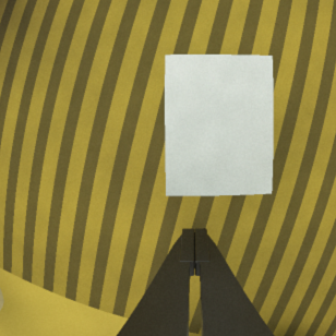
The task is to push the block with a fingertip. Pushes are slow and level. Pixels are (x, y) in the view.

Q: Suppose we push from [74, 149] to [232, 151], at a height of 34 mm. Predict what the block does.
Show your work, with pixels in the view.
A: In the view, it goes mostly right.
The center of mass is at [214, 123].
The push's line passes below the center of mass.
Pushing right, below the center of mass, turns it counterclockwise.
Answer: It slides, and turns counterclockwise by about 50° (seen from above).
